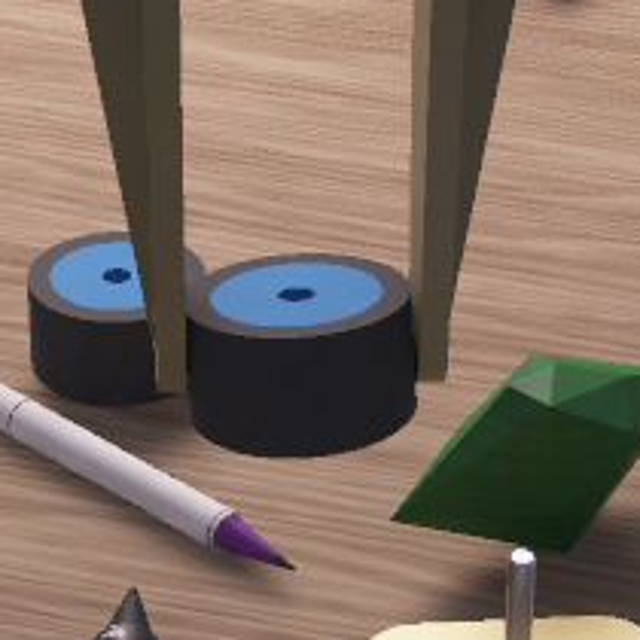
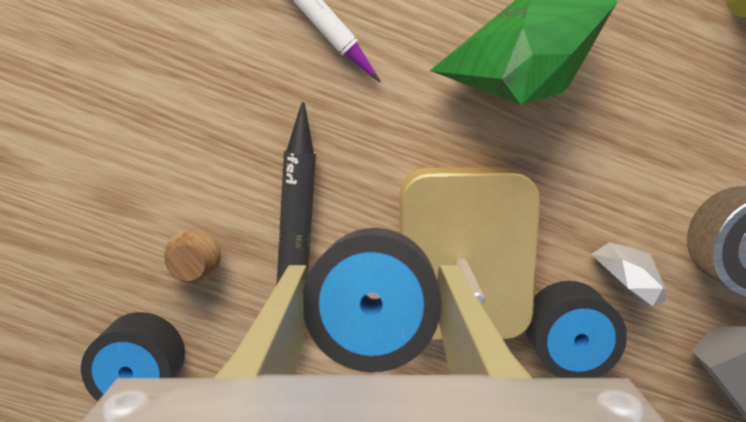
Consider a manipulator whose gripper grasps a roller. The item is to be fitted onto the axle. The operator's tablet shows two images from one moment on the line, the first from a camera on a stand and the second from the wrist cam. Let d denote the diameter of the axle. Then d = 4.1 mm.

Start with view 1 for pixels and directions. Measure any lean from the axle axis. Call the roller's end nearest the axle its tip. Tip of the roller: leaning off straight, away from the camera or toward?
Toward

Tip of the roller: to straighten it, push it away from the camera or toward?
Away

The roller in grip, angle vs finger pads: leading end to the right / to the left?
Right

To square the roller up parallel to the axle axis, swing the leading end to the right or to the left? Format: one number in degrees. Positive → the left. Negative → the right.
+4

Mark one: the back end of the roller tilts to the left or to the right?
left

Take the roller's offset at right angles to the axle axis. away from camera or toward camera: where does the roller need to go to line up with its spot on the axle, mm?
toward camera, 7 mm

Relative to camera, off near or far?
Far

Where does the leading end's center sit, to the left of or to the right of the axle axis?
Left

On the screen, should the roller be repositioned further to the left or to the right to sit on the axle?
It should be repositioned further to the right.
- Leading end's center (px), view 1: (304, 414)
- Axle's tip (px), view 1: (522, 556)
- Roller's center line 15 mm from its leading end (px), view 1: (297, 318)
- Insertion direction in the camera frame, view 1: [-0.03, 0.85, 0.53]
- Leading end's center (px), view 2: (374, 288)
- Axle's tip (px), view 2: (478, 299)
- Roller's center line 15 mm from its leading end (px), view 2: (372, 300)
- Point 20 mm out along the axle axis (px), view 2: (491, 327)
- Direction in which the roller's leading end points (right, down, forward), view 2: [0.05, -0.07, 1.00]
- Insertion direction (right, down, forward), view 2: [0.00, -0.23, 0.97]
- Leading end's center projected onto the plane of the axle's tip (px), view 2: (374, 265)
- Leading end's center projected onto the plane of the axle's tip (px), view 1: (303, 522)
